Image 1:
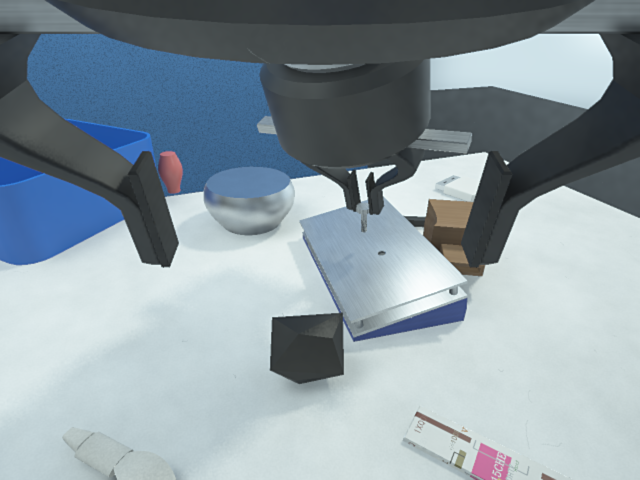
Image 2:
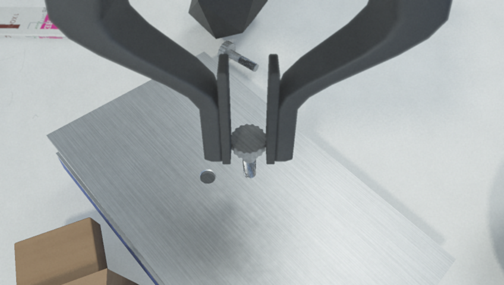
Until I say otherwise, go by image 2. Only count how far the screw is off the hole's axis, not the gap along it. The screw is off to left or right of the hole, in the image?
Right

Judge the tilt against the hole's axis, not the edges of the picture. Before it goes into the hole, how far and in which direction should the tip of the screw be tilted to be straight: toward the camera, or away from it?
3° toward the camera

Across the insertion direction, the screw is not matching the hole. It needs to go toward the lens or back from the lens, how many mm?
Back from the lens, 4.7 mm.

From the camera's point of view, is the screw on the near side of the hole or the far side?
The near side.

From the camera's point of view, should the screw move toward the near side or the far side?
Toward the far side.

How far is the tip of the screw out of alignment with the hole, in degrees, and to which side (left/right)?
6 degrees, right
